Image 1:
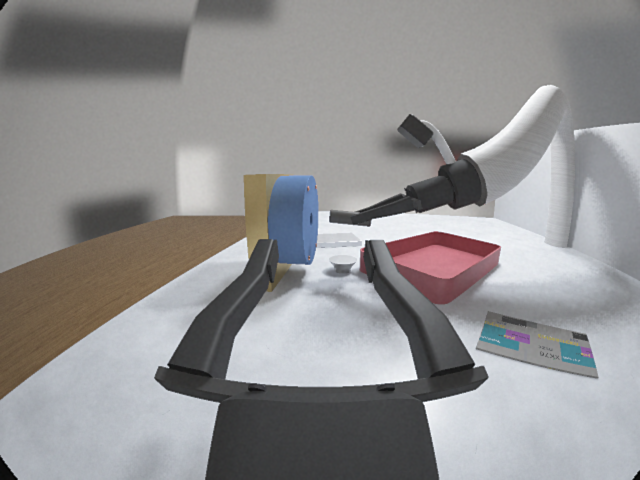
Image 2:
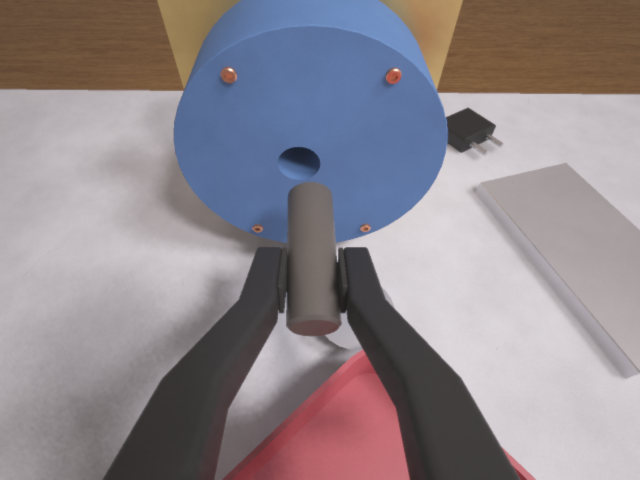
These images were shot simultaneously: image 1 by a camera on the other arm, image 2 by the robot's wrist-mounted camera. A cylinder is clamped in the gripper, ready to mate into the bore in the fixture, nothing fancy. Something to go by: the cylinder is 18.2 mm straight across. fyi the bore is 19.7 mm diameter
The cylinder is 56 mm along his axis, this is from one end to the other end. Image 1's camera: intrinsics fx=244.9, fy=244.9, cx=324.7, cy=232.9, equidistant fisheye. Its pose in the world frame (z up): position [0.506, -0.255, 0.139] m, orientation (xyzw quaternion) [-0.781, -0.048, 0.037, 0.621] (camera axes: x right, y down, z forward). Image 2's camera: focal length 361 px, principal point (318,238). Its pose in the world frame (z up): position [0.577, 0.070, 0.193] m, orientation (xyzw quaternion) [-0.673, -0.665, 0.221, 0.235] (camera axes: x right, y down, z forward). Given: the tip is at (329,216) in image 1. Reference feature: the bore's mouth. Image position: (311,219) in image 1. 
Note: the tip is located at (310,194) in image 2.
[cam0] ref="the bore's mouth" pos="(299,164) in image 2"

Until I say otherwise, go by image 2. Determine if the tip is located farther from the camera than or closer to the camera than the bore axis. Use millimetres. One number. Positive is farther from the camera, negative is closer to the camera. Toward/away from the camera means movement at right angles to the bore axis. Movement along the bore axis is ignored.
-4.8
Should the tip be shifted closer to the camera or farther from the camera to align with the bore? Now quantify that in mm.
farther, 4.8 mm
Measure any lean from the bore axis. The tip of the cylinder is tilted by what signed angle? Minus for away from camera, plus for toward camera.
+4°
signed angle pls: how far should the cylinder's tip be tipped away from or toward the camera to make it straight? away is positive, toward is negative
+4°
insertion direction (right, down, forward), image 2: [-0.02, -0.79, 0.61]
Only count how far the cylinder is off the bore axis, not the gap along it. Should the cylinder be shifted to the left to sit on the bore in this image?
Yes
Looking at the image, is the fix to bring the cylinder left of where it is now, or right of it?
The fix is to bring it left.
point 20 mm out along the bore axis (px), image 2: (298,195)
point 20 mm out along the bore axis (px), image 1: (326,220)
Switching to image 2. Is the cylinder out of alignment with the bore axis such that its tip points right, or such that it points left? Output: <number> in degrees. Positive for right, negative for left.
-1
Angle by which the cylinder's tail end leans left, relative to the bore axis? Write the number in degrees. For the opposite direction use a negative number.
-1
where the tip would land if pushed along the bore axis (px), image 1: (311,215)
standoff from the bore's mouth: 24.3 mm
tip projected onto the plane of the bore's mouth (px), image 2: (309,156)
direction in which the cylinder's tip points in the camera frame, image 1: [-0.99, -0.10, 0.08]
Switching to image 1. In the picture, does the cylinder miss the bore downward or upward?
It misses upward in the picture.
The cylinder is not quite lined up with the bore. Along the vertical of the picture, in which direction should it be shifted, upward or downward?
Downward
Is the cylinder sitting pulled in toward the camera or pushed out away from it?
Pushed out away from the camera, 4.1 mm.
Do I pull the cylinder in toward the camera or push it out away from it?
Pull it in toward the camera, 4.1 mm.
